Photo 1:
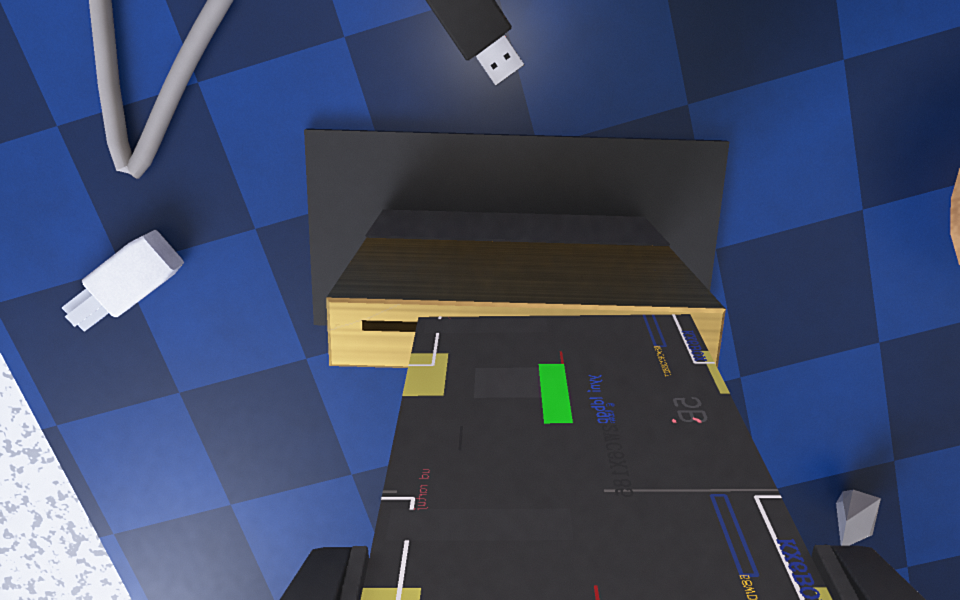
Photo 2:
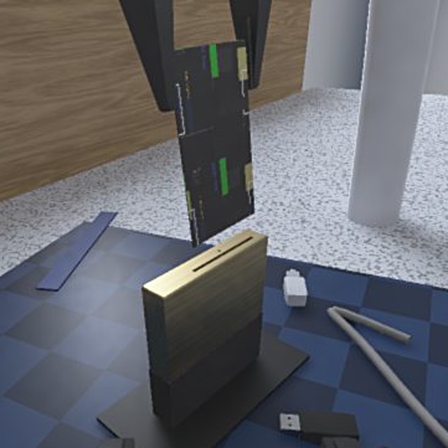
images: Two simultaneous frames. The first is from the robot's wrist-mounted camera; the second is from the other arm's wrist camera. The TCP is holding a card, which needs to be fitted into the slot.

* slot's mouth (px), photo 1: x=480, y=328
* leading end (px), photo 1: x=553, y=317
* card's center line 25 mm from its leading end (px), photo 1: x=563, y=385
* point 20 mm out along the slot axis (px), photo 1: x=478, y=362
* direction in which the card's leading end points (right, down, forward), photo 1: [0.02, -0.45, 0.89]
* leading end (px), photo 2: x=225, y=229
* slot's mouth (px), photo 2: x=224, y=253
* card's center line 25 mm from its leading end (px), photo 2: x=221, y=182
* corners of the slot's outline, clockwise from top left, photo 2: x=191, y=270, x=250, y=236, x=254, y=237, x=194, y=272
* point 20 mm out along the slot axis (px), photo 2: x=225, y=222
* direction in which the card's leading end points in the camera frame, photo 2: [0.15, 0.87, 0.47]
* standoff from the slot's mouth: 24.6 mm
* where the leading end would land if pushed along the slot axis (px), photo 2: x=224, y=269
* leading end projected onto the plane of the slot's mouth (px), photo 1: x=545, y=281
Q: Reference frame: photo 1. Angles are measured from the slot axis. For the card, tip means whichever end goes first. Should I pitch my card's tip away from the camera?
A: Yes.
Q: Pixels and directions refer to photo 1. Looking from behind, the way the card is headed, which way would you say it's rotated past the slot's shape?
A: Counterclockwise.
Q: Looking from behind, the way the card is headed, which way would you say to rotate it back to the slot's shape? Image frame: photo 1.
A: Clockwise.
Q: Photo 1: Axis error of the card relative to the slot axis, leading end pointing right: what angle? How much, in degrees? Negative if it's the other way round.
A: +1.2
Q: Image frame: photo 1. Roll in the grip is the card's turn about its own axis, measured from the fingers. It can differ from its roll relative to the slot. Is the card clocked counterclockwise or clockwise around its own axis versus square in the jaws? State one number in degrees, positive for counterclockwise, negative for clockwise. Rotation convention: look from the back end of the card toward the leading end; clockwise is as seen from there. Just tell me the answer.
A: 0.0
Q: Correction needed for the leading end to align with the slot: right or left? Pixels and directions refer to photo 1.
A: left
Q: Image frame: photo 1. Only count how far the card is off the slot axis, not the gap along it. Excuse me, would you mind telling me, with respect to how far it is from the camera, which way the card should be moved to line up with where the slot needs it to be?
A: Farther from the camera
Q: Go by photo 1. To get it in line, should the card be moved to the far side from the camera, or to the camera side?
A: To the far side from the camera, 10.3 mm.
